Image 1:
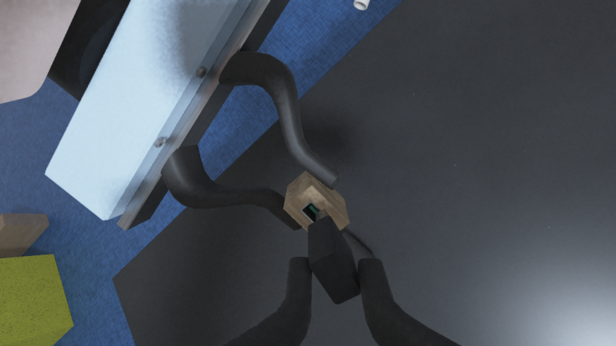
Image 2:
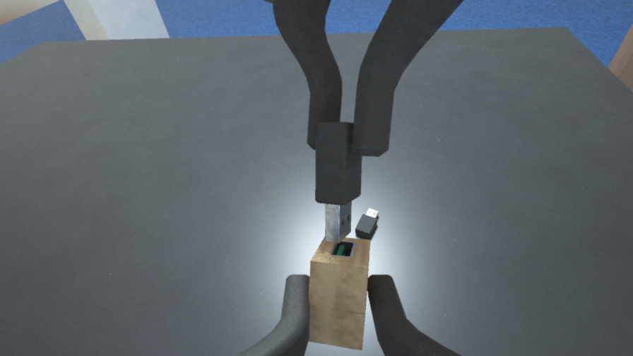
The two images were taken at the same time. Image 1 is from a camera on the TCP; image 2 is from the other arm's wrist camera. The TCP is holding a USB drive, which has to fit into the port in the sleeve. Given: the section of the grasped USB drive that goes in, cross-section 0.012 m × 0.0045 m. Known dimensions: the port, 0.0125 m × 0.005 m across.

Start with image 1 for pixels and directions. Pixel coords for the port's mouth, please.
(316, 216)
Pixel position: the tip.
(327, 222)
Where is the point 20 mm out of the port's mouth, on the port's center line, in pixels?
(317, 245)
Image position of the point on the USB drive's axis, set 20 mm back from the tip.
(331, 250)
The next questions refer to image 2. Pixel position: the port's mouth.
(343, 248)
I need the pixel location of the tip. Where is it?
(338, 236)
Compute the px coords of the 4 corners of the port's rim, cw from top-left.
(338, 241), (353, 242), (350, 256), (332, 254)
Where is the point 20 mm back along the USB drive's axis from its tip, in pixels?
(339, 173)
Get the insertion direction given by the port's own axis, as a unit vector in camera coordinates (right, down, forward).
[-0.05, 0.99, 0.13]
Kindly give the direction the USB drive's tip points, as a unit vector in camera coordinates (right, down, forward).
[-0.01, 0.99, 0.13]
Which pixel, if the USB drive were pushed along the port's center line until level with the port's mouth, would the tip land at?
(338, 243)
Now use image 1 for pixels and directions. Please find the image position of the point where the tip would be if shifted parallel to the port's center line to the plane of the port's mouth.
(327, 220)
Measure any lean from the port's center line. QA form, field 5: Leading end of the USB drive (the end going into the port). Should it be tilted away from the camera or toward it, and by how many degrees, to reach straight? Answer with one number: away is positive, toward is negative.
-2°
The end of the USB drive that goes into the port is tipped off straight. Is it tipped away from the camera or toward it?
away
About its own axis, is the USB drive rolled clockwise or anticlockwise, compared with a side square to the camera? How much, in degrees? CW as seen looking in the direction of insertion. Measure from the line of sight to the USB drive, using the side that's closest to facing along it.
22° anticlockwise
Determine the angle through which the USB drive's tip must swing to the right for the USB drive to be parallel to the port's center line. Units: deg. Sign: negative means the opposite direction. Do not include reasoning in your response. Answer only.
1
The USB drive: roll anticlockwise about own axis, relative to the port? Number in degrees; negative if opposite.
-12
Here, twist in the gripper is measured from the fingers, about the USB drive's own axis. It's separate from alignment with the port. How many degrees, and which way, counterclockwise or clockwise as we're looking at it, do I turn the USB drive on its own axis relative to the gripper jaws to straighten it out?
31 degrees clockwise
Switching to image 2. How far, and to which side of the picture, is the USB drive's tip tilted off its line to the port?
2° to the right
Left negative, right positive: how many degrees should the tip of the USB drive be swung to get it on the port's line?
-2°
